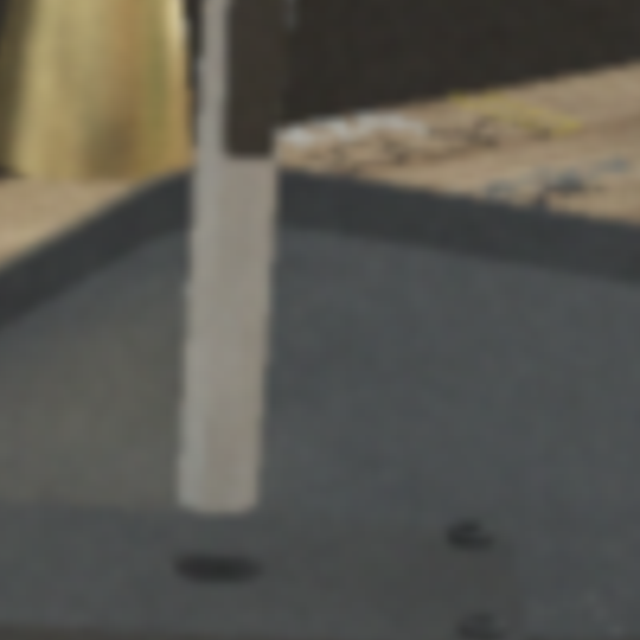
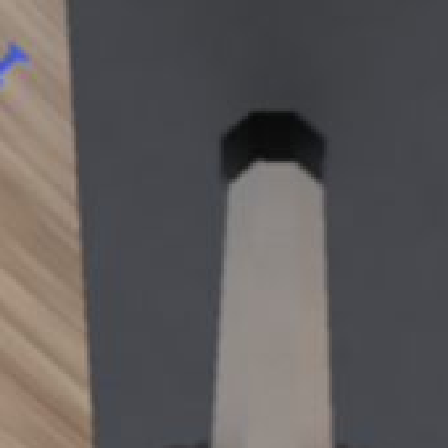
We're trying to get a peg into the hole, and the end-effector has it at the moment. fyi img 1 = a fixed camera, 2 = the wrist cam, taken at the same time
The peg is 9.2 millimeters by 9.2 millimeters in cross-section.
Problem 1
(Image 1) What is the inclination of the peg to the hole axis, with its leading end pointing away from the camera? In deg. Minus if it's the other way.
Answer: 0

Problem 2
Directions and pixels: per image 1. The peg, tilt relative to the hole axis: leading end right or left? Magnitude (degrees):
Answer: 0°
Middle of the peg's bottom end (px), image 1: x=216, y=499
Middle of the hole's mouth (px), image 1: x=216, y=566
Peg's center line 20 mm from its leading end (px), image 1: x=226, y=337
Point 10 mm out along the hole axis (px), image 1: x=221, y=486
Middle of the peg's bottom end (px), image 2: x=275, y=204
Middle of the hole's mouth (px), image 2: x=272, y=159
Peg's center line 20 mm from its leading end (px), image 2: x=273, y=315
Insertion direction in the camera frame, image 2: [0.00, -0.57, 0.82]
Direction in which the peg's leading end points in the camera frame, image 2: [0.00, -0.58, 0.82]
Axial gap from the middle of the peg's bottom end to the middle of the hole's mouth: 8.6 mm
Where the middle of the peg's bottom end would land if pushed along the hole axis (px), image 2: x=276, y=163
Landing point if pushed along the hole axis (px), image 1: x=212, y=567
